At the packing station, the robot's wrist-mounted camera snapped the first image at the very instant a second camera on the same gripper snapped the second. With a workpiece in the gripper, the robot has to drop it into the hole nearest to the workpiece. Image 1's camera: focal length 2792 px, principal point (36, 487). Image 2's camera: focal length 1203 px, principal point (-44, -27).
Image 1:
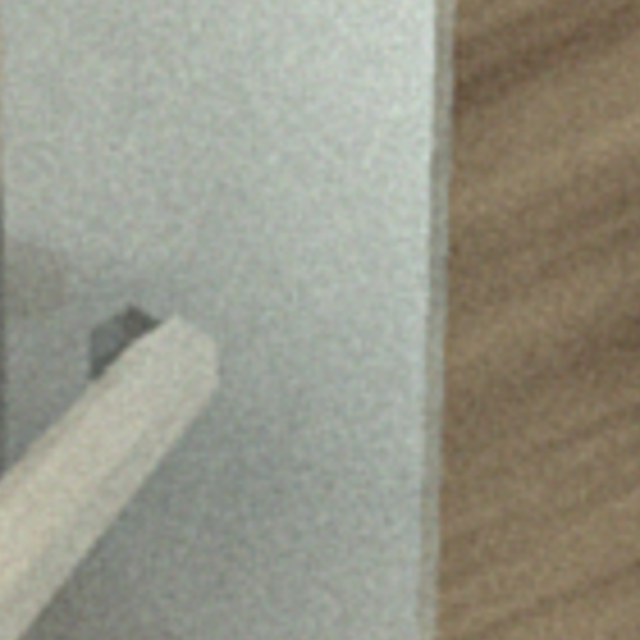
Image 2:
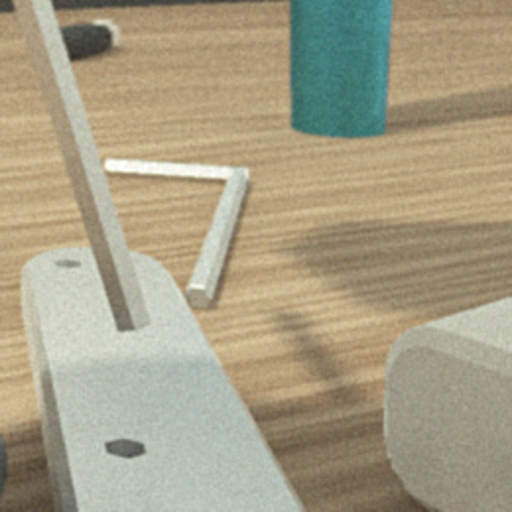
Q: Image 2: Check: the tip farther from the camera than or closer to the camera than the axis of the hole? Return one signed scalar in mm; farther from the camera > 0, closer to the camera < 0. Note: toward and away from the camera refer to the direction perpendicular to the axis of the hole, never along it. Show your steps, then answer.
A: Image 2: tip at (133, 325), hole at (125, 448)
Image 1: tip at (178, 362), hole at (131, 353)
Let g be the gap along the axis, d the offset away from image 2's camera, and s the offset to the right in image 2
s ≈ 0.7 mm
In image 2 it looks 12.0 mm out along the axis: 0.91 g + 0.42 d = 12.0
In image 1 it looks 1.1 mm out along the axis: 0.24 g - 0.85 d + 0.46 s = 1.1
Solving: g = 12.0 mm, d = 2.5 mm
=> 2.5

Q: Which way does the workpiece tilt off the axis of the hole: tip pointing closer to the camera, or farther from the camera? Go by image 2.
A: Farther

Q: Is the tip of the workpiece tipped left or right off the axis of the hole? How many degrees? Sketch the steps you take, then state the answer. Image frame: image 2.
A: Tip at (133, 325)
30 mm back along its center line: (47, 52)
If it were straight, that would be at (136, 38)
The difference has a component of 88.1 px left
At about 9.82 px/mm, that's 88.1 / 9.82 = 9.0 mm
Its rear end leans asin(9.0 / 30) = 17° that way, so its tip points right
=> 17° right
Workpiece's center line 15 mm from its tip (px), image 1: (100, 451)
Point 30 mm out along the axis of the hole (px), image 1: (198, 532)
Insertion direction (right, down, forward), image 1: [-0.05, -0.27, 0.96]
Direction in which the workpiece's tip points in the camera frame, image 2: [0.30, 0.95, 0.07]
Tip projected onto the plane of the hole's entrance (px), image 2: (132, 437)
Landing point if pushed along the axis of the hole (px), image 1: (153, 304)

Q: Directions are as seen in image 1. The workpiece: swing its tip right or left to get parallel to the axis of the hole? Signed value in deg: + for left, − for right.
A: 18

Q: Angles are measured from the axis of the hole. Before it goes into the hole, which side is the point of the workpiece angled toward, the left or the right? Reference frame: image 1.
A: It's angled toward the right.
